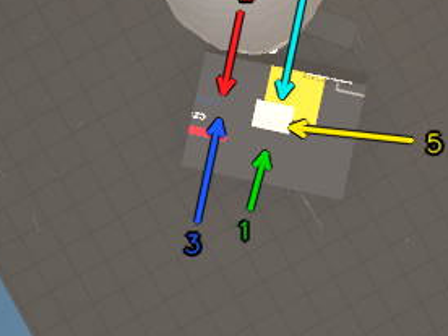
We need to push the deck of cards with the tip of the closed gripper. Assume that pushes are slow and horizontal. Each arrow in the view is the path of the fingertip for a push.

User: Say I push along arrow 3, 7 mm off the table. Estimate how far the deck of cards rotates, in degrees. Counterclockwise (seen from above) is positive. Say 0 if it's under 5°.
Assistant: -28
